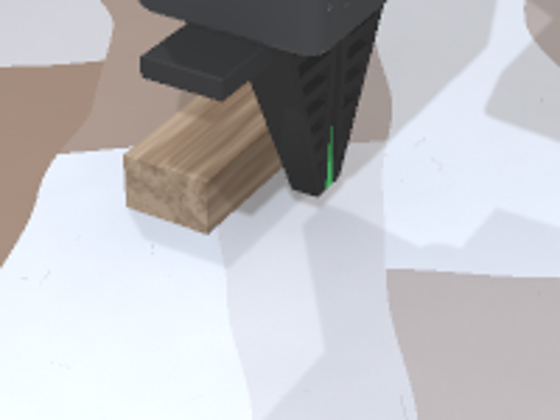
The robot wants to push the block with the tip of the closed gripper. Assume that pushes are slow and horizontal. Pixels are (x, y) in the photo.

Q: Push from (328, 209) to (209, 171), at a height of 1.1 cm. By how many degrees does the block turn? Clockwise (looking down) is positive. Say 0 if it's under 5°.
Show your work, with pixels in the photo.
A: In the photo, it goes mostly left.
The center of mass is at (219, 149). Projected to the push's height, it's at (219, 140).
The push's line passes below the center of mass.
Pushing left, below the center of mass, turns it clockwise.
Answer: 16
